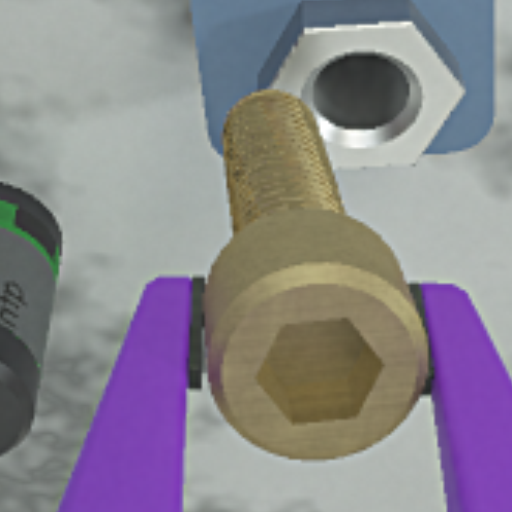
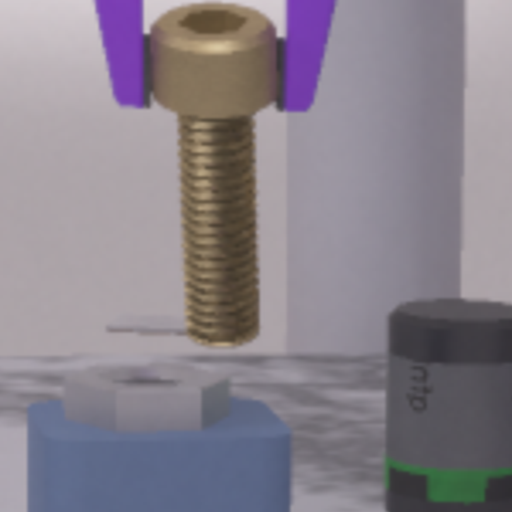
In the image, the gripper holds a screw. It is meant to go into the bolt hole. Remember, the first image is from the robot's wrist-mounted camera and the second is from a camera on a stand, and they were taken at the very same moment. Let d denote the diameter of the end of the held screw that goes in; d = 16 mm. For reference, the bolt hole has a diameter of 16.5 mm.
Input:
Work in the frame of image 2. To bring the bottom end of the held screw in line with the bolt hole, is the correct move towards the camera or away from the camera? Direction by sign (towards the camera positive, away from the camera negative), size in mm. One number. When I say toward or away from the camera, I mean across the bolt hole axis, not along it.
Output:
1

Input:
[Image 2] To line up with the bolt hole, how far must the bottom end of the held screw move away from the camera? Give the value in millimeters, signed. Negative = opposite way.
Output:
-1

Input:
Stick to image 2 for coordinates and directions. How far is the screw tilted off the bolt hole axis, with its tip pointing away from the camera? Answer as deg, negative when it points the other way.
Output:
17

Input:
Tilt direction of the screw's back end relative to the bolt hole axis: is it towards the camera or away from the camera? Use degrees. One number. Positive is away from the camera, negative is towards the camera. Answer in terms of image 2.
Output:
-17

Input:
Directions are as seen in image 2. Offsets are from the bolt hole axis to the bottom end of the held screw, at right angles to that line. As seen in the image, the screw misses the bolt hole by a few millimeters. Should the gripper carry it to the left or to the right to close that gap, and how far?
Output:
To the left, 15 mm

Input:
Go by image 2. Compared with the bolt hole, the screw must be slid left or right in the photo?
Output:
Left

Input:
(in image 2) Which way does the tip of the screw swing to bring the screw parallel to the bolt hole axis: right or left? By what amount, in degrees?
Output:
2 deg left
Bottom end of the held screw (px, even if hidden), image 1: x=270, y=133
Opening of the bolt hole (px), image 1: x=361, y=100
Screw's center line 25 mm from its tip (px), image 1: x=283, y=199
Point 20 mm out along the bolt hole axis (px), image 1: x=371, y=179
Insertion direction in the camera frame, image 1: [0.02, -0.51, 0.86]
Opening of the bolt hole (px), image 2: x=147, y=376
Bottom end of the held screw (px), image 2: x=222, y=332
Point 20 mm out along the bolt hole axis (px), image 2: x=148, y=282
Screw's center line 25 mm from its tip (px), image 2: x=219, y=224
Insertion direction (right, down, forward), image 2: [-0.04, 0.97, 0.24]
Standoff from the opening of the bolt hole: 10 mm
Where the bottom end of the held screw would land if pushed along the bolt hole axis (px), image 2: x=222, y=376
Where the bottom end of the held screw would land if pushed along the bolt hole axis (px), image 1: x=269, y=96
